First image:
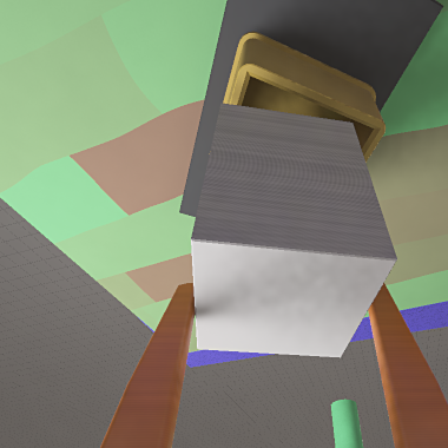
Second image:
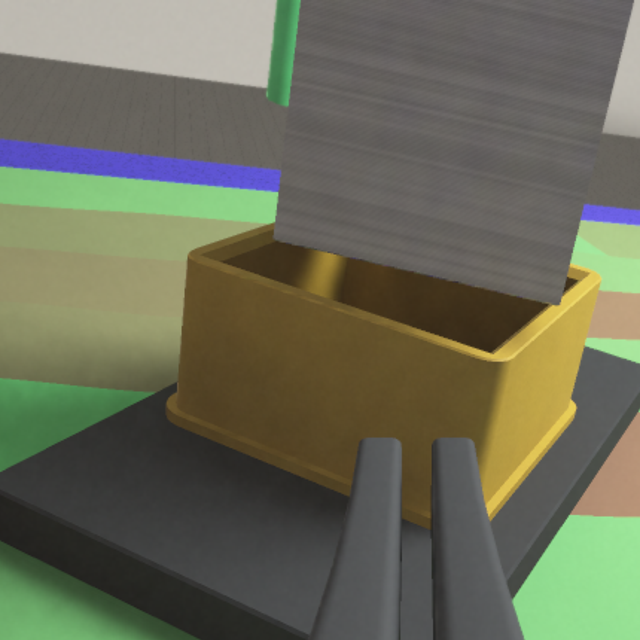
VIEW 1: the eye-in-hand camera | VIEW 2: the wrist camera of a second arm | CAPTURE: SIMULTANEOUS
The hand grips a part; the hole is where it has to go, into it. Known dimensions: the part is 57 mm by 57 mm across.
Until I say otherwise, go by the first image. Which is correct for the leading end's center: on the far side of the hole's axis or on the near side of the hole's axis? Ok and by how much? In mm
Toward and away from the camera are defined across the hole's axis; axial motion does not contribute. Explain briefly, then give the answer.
The first image: leading end at x=278, y=171, hole at x=289, y=164
The second image: leading end at x=440, y=236, hole at x=410, y=264
Let g be the gap along the axis, d the offset away from the first image's camera, and s the offset to the right in the first image
s ≈ -5.4 mm
In the first image it looks 2.9 mm out along the axis: 0.51 g + 0.86 d + 0.02 s = 2.9
In the second image it looks 7.3 mm out along the axis: 0.95 g + 0.31 d - 0.01 s = 7.3
Solving: g = 8.0 mm, d = -1.3 mm
So: 1.3 mm to the near side
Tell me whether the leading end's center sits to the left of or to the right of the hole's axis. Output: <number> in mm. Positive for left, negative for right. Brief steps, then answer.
Leading end at x=278, y=171, hole at x=289, y=164
Gap along the axis ≈ 8.0 mm
Pushed straight in, it lands at x=278, y=162
Its miss has a component of 10.7 px left
Scale that way ≈ 1.98 px/mm
Offset = 10.7 / 1.98 = 5.4 mm
So: 5.4
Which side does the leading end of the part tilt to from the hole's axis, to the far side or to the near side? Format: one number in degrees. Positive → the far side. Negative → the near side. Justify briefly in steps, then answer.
If it were straight, the part would be seen about 32° from end-on
It's seen about 32° from end-on
Its rear end leans 32 - 32 = 0°
So: 0
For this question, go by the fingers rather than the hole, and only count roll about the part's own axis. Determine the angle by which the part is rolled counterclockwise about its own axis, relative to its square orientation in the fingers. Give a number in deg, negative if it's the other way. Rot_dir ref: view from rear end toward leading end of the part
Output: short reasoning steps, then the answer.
Across its leading end, its midline runs from x=219, y=163 to x=335, y=178
Square in the fingers, that would run from x=220, y=172 to x=336, y=170
So it's rolled about 9° clockwise
So: -9
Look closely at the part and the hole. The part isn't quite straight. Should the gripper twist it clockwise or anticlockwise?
clockwise
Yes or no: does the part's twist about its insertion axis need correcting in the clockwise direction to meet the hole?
Yes
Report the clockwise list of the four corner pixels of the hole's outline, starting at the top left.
x=250, y=77, x=375, y=130, x=316, y=225, x=214, y=193
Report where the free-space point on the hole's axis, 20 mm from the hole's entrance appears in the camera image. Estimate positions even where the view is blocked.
x=290, y=187
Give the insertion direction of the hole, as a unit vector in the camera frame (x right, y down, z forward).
[-0.02, -0.76, 0.65]
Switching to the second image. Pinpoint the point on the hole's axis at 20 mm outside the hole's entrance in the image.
x=425, y=176
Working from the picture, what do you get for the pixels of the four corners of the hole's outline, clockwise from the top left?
x=213, y=255, x=355, y=205, x=580, y=272, x=487, y=347
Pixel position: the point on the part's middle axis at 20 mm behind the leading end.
x=457, y=145
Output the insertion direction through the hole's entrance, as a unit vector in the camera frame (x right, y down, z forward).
[-0.17, 0.90, 0.40]
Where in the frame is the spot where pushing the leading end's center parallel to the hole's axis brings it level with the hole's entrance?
x=434, y=270
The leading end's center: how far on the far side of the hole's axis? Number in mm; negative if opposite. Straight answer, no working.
-1.0
